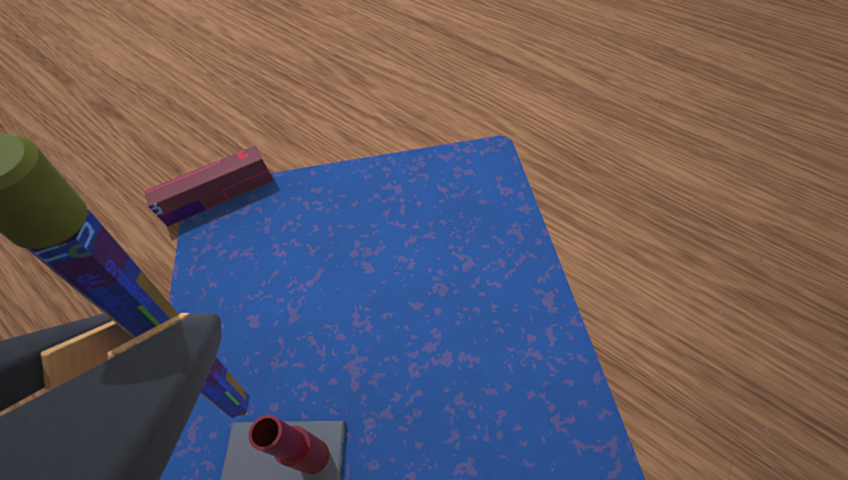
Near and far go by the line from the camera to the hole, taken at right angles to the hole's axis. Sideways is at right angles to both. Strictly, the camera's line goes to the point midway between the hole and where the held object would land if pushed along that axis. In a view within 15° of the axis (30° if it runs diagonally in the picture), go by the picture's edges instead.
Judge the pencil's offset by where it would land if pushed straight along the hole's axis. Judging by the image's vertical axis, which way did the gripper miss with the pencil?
Up
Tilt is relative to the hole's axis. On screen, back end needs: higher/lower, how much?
Lower, 4°
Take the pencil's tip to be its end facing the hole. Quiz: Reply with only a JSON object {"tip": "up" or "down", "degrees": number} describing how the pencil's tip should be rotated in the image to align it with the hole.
{"tip": "up", "degrees": 4}
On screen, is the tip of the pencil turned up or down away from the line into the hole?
down
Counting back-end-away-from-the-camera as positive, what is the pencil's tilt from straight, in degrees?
-7 degrees
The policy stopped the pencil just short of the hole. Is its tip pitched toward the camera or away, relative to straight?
Its tip is pitched away from the camera.
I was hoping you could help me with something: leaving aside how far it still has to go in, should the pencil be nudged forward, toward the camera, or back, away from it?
forward
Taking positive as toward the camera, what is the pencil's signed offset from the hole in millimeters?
-6 mm
